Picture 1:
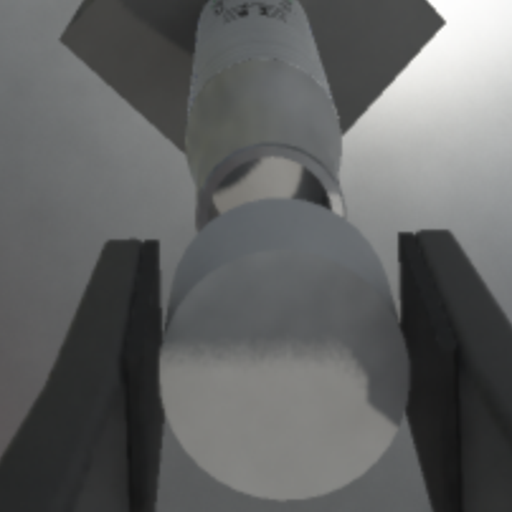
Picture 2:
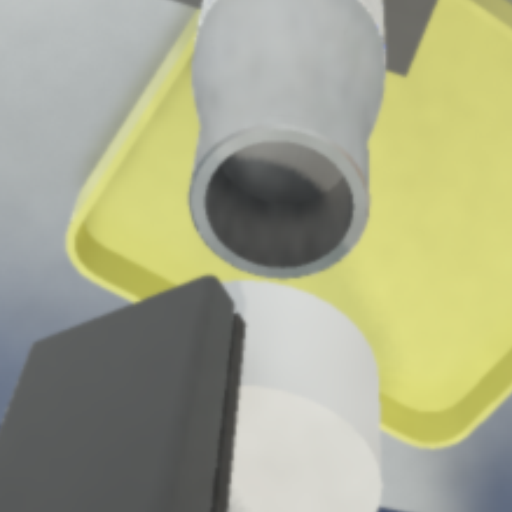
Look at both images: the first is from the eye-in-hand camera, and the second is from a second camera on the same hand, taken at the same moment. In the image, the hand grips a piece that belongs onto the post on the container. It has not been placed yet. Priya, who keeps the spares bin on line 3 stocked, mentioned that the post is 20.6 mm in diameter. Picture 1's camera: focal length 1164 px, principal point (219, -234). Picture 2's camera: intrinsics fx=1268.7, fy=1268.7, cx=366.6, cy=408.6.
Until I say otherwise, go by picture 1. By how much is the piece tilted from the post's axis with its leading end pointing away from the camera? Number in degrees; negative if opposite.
1
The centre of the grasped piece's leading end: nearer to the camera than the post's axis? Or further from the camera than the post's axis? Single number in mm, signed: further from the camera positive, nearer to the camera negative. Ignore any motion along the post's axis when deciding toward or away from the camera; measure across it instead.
-1.7
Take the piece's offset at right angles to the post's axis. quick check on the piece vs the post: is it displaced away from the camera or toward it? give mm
toward the camera, 1.7 mm
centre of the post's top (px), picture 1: (270, 218)
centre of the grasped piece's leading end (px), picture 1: (280, 307)
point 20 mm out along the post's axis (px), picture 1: (277, 284)
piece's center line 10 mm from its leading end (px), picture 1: (282, 352)
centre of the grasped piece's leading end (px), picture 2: (251, 380)
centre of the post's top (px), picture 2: (279, 207)
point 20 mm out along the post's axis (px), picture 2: (271, 314)
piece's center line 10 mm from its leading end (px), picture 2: (245, 454)
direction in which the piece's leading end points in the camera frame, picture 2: [-0.01, -0.68, 0.73]
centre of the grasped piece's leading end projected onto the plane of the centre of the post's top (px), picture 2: (265, 212)
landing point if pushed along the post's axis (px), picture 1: (270, 206)
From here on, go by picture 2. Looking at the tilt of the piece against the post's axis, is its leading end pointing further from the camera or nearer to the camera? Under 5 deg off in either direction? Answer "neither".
neither
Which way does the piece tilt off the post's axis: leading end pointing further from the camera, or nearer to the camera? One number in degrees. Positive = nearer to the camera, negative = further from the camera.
1
